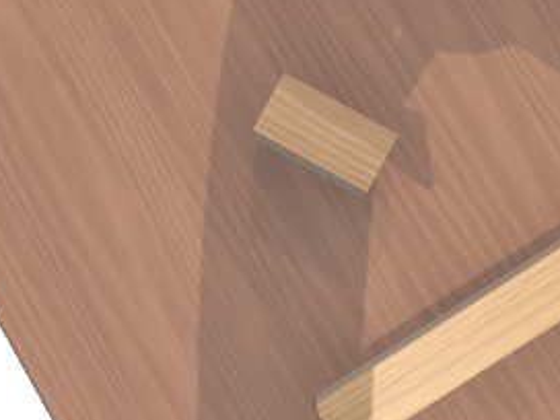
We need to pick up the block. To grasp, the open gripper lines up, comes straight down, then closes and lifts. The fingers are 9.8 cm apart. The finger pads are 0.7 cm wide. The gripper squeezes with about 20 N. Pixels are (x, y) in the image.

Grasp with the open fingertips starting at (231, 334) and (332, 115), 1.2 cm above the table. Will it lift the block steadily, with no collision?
No.
